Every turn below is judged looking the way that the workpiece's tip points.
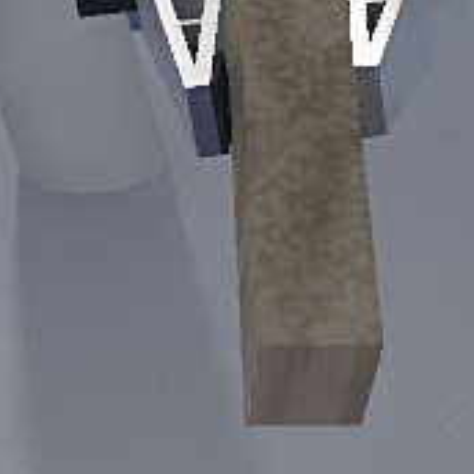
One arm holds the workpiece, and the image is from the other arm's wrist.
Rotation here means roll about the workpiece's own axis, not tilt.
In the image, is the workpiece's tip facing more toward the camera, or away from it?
toward

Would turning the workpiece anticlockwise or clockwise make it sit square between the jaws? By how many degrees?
14° clockwise
